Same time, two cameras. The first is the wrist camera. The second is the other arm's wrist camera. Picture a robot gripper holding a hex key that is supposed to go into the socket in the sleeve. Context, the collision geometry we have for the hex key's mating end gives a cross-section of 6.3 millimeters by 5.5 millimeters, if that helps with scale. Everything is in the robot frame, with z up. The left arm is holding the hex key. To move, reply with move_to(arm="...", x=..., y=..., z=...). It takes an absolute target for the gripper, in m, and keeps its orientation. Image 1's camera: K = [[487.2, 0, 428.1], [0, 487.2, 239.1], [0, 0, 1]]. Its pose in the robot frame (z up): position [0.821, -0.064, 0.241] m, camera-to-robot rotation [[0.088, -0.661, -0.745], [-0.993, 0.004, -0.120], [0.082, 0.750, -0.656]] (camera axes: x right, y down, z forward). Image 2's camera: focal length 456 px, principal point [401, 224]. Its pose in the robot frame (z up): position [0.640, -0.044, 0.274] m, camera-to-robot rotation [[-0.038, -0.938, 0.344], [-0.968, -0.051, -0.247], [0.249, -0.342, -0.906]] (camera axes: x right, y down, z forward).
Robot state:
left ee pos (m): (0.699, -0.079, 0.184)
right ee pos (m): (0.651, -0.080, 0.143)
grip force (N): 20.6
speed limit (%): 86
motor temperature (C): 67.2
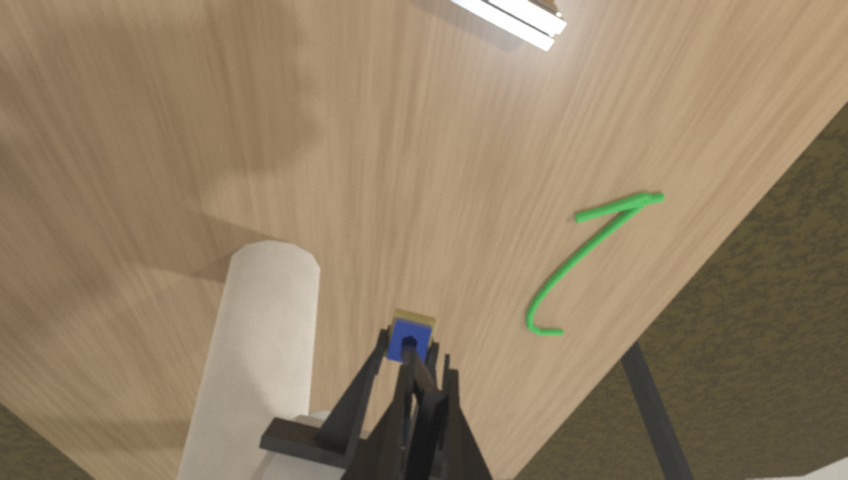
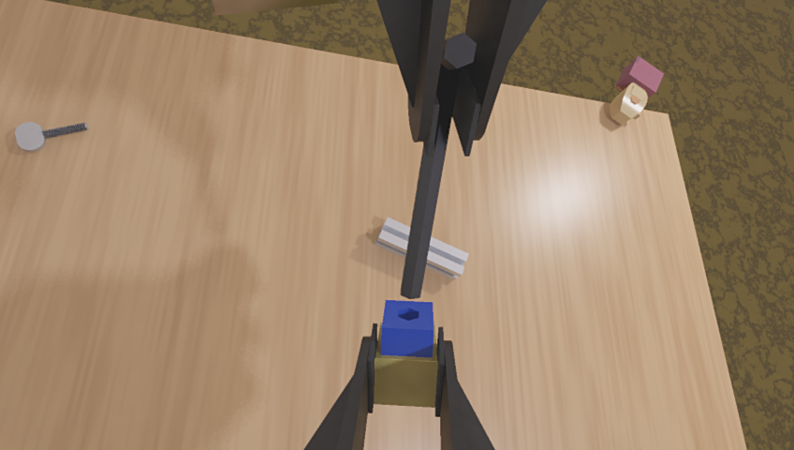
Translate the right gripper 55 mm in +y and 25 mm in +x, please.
move_to(arm="right", x=0.676, y=-0.025, z=0.143)
